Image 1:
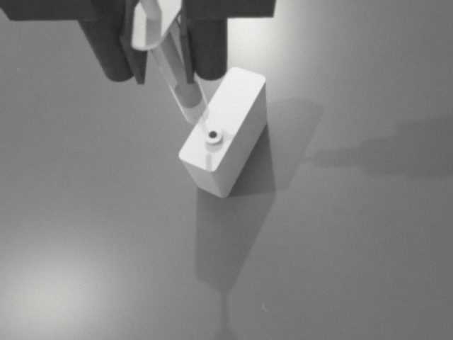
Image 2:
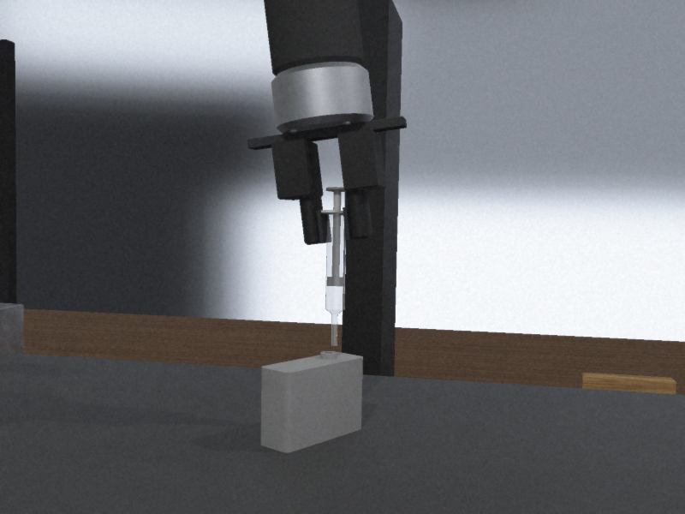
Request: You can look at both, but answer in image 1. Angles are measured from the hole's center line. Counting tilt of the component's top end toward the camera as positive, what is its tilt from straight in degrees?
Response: 5°

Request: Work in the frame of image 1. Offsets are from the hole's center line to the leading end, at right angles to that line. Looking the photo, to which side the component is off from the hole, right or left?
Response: Left

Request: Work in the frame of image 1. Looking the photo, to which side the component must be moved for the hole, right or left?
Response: Right
